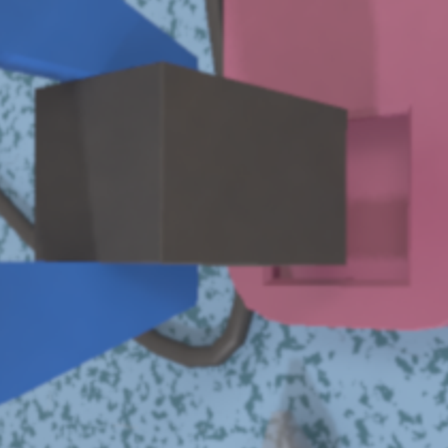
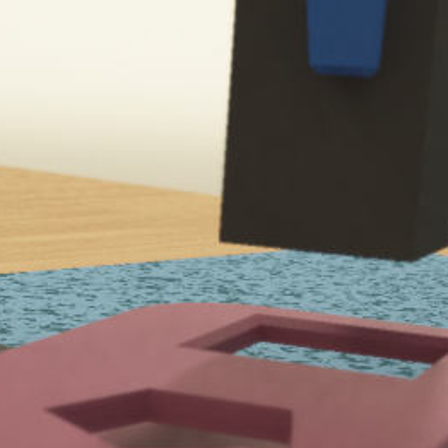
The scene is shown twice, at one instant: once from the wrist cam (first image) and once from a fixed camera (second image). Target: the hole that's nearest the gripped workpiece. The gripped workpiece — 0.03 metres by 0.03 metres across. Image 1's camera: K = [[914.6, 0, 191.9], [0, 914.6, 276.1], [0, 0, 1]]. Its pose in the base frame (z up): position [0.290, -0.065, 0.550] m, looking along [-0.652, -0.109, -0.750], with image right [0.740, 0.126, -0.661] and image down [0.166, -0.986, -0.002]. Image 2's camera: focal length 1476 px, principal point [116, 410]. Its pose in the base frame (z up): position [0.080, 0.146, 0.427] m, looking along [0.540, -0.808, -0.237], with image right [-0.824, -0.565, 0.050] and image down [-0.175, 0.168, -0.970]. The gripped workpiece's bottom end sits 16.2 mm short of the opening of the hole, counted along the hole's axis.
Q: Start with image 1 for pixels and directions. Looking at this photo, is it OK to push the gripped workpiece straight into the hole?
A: Yes. It's lined up and straight, so guide it straight in.
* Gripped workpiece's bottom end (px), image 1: [283, 191]
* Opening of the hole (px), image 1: [332, 199]
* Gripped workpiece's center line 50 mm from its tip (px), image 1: [102, 170]
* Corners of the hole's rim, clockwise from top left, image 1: [268, 128], [404, 110], [403, 279], [268, 278]
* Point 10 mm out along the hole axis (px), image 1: [305, 196]
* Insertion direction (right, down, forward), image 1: [0.66, 0.00, 0.75]
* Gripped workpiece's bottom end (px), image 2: [341, 243]
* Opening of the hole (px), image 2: [326, 342]
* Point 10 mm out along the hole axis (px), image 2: [332, 281]
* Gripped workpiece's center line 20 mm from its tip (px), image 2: [353, 113]
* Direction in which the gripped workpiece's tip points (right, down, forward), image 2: [-0.05, 0.97, 0.24]
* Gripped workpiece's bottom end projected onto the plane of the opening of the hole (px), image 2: [333, 344]
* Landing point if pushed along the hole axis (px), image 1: [327, 197]
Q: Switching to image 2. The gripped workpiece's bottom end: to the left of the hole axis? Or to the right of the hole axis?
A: Right
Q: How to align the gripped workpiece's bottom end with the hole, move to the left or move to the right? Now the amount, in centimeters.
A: Left, 0.10 cm
